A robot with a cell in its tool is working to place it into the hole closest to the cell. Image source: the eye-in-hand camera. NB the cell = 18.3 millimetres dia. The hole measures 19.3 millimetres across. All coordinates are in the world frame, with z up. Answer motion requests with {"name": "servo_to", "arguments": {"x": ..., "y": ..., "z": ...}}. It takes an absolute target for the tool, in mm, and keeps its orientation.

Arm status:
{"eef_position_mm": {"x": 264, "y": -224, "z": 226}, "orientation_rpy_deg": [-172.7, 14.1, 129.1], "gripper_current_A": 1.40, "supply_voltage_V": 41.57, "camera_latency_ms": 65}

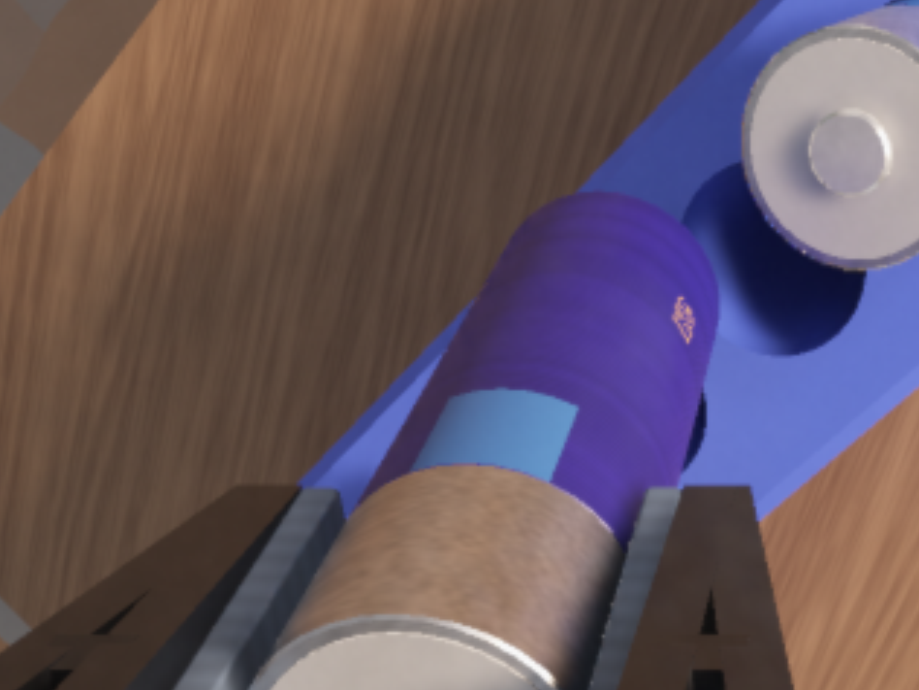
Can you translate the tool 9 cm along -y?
{"name": "servo_to", "arguments": {"x": 264, "y": -314, "z": 226}}
